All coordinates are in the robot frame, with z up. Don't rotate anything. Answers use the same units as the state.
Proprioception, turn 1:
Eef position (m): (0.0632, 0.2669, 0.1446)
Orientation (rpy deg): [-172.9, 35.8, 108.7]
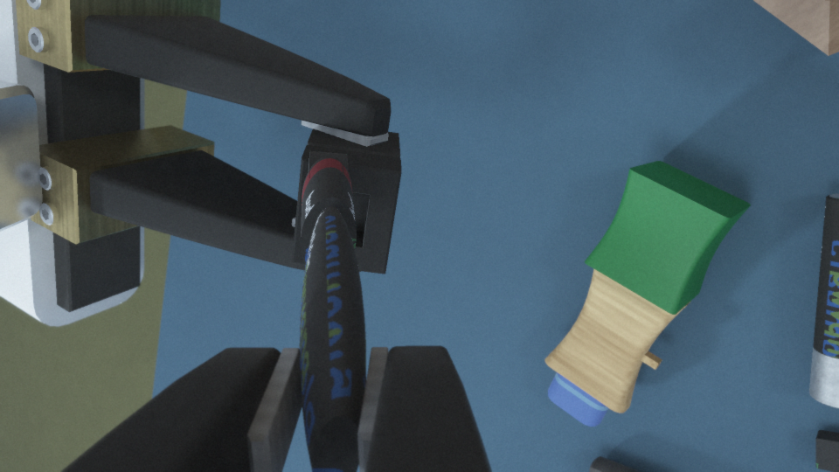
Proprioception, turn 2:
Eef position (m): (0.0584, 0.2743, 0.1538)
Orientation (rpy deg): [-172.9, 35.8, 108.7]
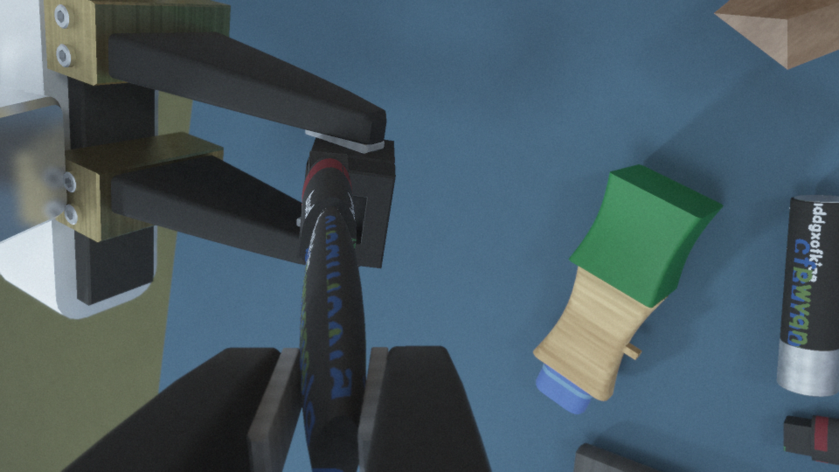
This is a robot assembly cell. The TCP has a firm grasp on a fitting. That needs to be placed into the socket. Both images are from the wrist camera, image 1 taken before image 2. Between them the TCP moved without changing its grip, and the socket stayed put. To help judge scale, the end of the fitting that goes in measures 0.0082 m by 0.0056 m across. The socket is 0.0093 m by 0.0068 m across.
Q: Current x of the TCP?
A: 0.0584 m

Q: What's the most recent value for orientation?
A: [-172.9, 35.8, 108.7]
